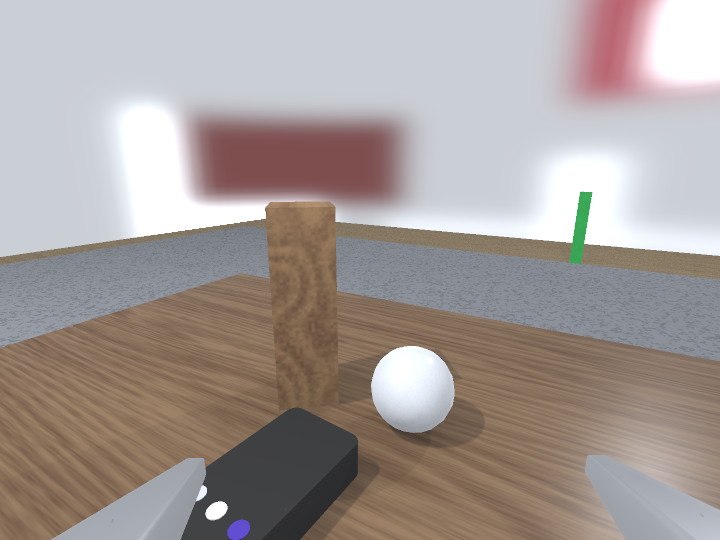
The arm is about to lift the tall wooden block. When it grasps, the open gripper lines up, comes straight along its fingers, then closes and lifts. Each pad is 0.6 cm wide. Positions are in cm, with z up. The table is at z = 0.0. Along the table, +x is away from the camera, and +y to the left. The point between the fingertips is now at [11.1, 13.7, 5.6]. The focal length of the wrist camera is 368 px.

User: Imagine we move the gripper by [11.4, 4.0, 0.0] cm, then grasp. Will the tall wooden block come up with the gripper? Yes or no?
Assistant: Yes

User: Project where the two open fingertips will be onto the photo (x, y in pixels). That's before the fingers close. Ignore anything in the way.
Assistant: [217, 307] and [393, 306]

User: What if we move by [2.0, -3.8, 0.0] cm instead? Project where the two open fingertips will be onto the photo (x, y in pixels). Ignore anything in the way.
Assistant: [356, 416] and [672, 414]
